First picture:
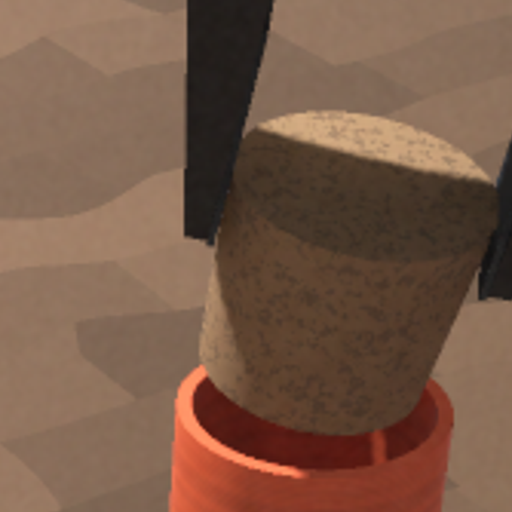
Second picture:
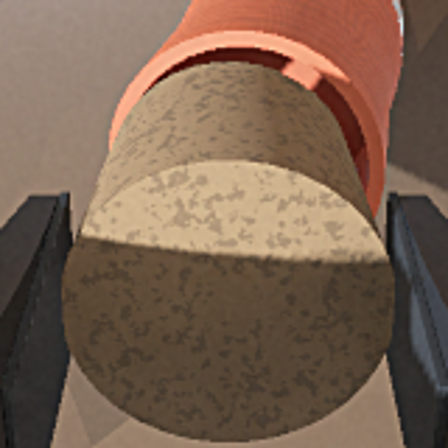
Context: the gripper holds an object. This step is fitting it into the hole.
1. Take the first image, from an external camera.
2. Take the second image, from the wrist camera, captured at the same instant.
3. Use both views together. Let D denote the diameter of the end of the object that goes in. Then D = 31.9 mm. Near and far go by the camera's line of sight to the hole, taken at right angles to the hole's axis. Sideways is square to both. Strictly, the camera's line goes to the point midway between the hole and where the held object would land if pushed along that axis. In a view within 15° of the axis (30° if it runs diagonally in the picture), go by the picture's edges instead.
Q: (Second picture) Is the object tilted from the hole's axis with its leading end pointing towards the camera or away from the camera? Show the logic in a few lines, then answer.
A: Leading end at (229, 171)
20 mm back along its center line: (228, 262)
If it were straight, that would be at (198, 242)
The difference has a component of 7.6 px away from the camera
At about 8.34 px/mm, that's 7.6 / 8.34 = 0.9 mm
Its tail end leans asin(0.9 / 20) = 3° that way, so its leading end points towards the camera
So: towards
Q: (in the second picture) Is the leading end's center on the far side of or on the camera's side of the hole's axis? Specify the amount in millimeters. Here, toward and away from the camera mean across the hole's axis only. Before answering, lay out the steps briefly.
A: The second picture: leading end at (229, 171), hole at (244, 165)
The first picture: leading end at (310, 364), hole at (313, 406)
Let g be the gap along the axis, d the offset away from the second picture's camera, and s the offset to the right in the second picture
s ≈ -1.4 mm
In the second picture it looks 1.4 mm out along the axis: 0.4 g + 0.92 d + 0.01 s = 1.4
In the first picture it looks 5.5 mm out along the axis: 0.87 g - 0.47 d - 0.18 s = 5.5
Solving: g = 5.6 mm, d = -0.9 mm
So: 0.9 mm to the camera's side
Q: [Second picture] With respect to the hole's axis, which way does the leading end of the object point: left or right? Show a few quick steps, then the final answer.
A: Leading end at (229, 171)
20 mm back along its center line: (228, 262)
If it were straight, that would be at (198, 242)
The difference has a component of 35.0 px right
At about 9.34 px/mm, that's 35.0 / 9.34 = 3.7 mm
Its tail end leans asin(3.7 / 20) = 11° that way, so its leading end points left
So: left
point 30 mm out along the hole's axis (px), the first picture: (333, 202)
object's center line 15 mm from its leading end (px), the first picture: (338, 272)
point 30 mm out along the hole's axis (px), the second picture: (199, 274)
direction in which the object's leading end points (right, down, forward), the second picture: [0.00, -0.37, 0.93]
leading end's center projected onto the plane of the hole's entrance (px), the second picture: (237, 155)
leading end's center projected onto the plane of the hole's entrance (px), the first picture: (306, 400)
